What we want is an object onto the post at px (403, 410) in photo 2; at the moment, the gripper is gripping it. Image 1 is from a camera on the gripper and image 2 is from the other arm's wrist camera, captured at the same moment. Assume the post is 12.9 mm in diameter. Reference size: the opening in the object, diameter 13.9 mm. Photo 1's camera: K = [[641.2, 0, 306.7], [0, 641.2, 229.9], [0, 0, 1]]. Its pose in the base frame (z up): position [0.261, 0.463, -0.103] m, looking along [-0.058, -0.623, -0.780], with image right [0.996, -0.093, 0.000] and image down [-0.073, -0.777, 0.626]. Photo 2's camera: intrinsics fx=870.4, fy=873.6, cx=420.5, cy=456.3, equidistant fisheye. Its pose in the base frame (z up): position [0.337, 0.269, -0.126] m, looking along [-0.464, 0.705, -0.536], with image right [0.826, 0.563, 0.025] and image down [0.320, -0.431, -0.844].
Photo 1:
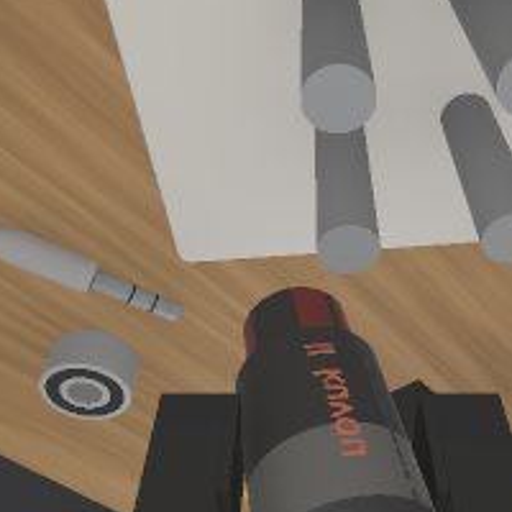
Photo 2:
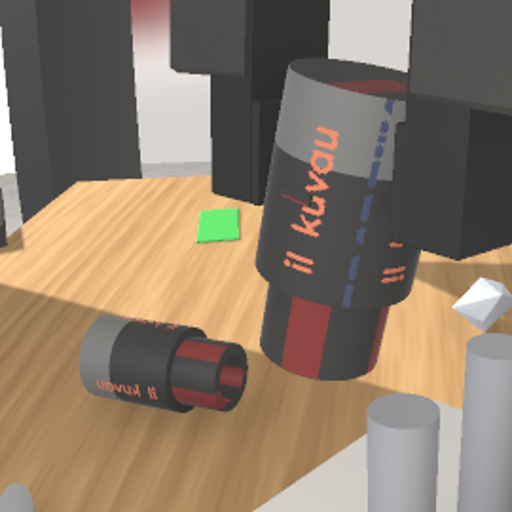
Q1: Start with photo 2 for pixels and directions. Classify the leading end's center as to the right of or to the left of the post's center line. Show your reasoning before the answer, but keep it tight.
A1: Leading end at (318, 350), post at (403, 410)
Gap along the axis ≈ 11.7 mm
Pushed straight on, it lands at (320, 410)
Its miss has a component of 82.9 px to the left
Scale that way ≈ 5.69 px/mm
Offset = 82.9 / 5.69 = 14.6 mm
=> left

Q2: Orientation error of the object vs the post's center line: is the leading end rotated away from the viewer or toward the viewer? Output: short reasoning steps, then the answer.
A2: If it were straight, the object would be seen about 65° from end-on
It's seen about 62° from end-on
Its tail end leans 65 - 62 = 3° toward the viewer, so its leading end points away from the viewer
=> away

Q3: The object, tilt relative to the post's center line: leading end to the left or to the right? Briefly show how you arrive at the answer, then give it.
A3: Leading end at (318, 350)
30 mm back along its center line: (352, 182)
If it were straight, that would be at (314, 176)
The difference has a component of 38.3 px to the right
At about 6.46 px/mm, that's 38.3 / 6.46 = 5.9 mm
Its tail end leans asin(5.9 / 30) = 11° that way, so its leading end points to the left
=> left
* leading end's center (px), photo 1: (294, 327)
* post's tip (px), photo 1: (348, 250)
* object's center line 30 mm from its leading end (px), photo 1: (325, 453)
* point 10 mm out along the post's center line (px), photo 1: (351, 284)
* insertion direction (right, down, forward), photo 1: [0.00, -0.63, 0.78]
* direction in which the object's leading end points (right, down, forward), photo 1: [-0.18, -0.54, 0.82]
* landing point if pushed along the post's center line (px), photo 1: (295, 285)

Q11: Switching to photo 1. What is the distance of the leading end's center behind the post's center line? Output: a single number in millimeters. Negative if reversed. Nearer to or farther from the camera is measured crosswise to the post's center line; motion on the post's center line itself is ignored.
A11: 9.4
